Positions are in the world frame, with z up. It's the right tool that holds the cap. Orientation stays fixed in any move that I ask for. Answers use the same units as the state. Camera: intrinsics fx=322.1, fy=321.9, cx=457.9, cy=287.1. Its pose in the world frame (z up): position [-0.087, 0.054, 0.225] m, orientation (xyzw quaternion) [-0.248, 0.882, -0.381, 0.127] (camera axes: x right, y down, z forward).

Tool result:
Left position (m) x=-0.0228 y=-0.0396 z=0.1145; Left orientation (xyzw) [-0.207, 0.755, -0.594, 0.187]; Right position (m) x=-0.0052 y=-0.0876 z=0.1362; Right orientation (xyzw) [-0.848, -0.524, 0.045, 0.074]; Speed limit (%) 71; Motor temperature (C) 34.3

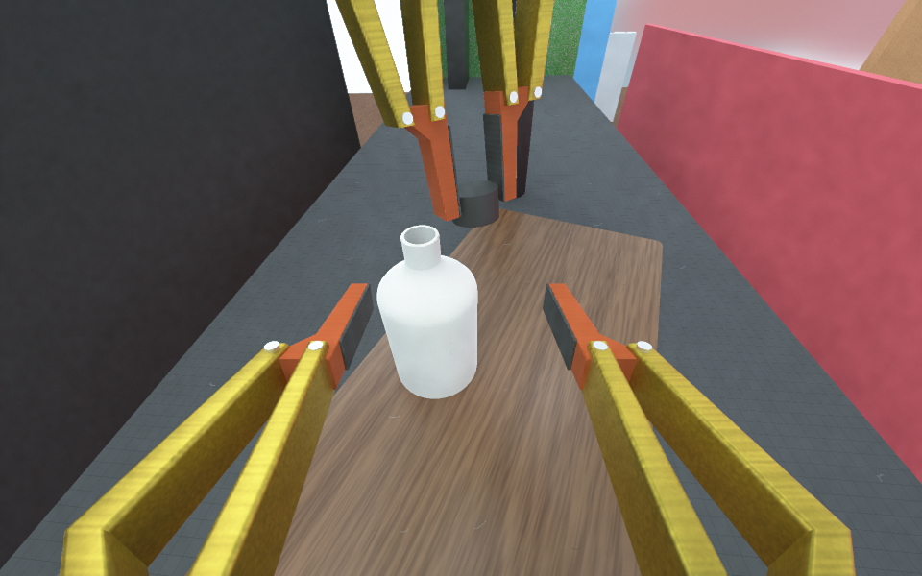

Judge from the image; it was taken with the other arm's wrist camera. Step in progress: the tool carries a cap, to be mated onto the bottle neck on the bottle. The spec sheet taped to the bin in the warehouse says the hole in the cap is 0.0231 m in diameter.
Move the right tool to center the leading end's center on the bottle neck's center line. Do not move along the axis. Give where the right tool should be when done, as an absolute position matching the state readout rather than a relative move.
x=0.0167 y=-0.0624 z=0.1362

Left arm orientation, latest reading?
[-0.207, 0.755, -0.594, 0.187]
